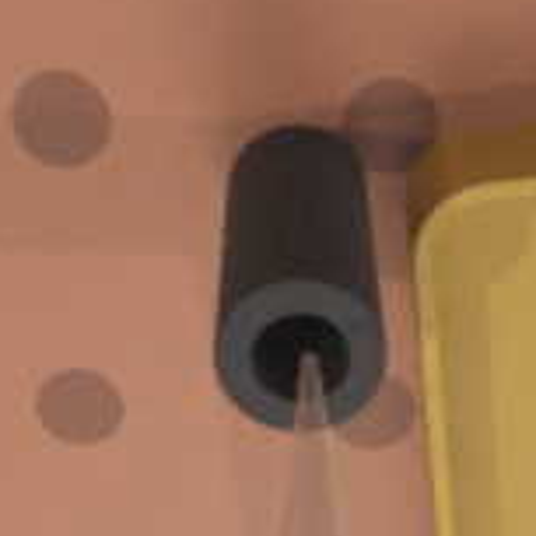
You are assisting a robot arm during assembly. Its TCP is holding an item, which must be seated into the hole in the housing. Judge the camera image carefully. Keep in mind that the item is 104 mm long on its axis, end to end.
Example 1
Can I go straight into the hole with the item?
No. Tilt the item's back end 4° closer to the camera, pivoting on its tip. Shift the item 5.6 mm farther from the camera. Then slide it straight in.

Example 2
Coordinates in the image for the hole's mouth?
[300, 358]

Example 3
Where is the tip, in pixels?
[309, 357]

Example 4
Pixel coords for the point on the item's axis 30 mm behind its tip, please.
[313, 504]

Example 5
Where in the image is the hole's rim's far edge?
[301, 402]

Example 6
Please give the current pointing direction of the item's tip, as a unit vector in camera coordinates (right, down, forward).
[-0.01, -0.62, 0.79]

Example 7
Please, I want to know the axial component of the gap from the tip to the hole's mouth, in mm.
10.5 mm

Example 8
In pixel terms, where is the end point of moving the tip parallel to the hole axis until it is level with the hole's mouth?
[308, 319]
